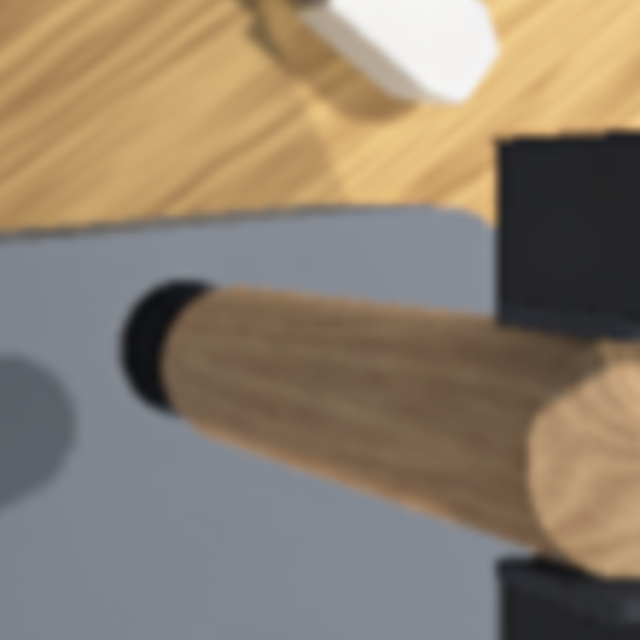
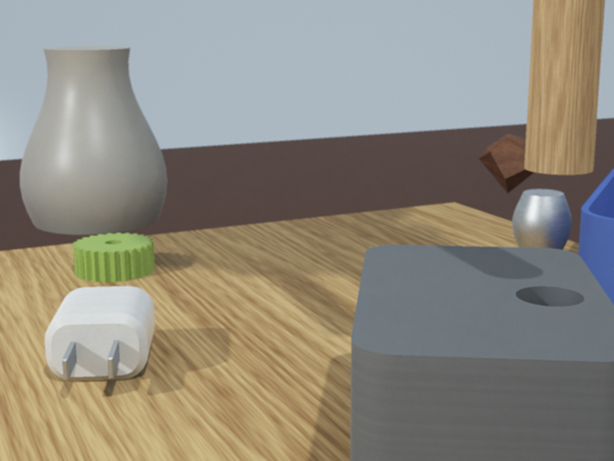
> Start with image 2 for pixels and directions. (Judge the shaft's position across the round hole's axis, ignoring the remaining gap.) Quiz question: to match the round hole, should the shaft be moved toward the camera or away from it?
Toward it
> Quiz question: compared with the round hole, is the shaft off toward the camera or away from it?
Away from it
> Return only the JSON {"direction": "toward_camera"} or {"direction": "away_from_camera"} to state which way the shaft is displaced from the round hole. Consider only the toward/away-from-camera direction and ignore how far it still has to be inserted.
{"direction": "away_from_camera"}
